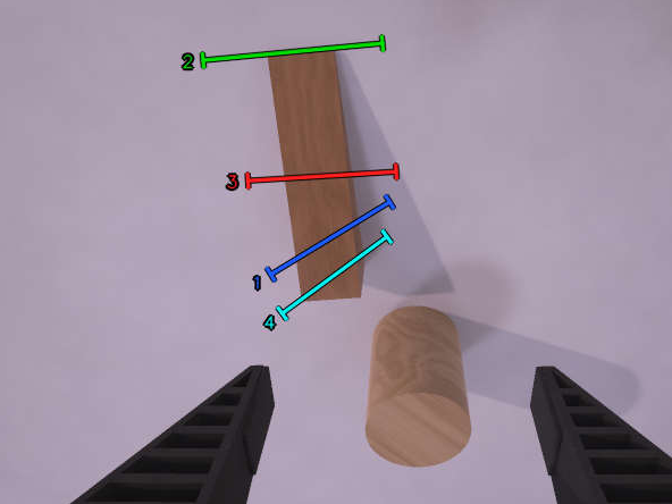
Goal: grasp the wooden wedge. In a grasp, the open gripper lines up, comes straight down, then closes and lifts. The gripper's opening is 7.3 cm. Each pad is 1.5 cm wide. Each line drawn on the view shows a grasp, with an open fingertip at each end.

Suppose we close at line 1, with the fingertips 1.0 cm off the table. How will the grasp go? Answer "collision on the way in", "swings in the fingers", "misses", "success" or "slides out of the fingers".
success
